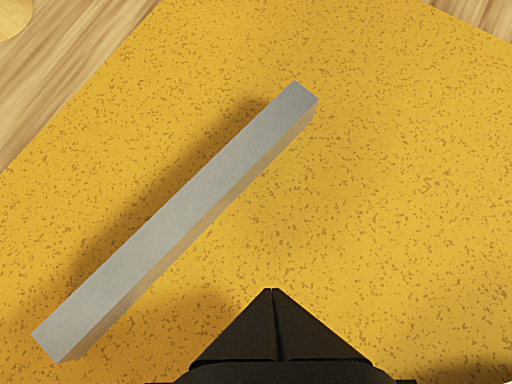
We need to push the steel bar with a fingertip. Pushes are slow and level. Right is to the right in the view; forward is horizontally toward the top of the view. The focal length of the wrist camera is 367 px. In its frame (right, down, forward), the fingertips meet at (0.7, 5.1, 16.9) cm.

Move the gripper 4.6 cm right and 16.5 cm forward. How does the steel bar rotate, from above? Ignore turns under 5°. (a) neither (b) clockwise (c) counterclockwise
a

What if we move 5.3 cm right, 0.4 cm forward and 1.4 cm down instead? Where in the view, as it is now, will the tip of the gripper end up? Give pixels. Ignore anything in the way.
(374, 294)
